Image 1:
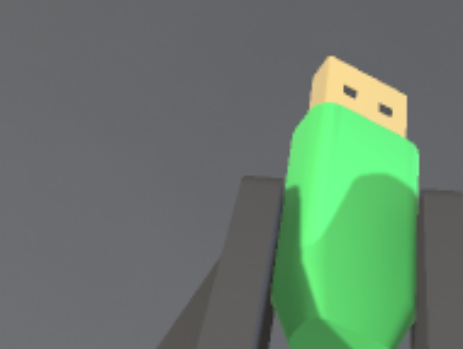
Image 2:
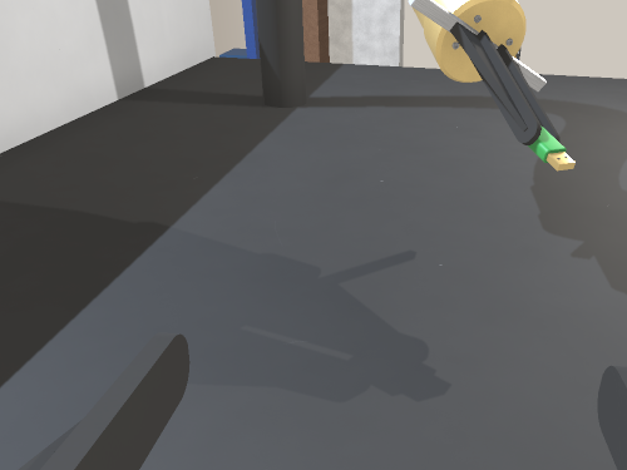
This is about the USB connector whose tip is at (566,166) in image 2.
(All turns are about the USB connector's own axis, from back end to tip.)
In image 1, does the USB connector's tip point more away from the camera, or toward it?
Away
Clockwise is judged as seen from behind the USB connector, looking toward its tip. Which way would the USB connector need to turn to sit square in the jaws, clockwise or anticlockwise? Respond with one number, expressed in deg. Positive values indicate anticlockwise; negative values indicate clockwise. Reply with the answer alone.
+28.3
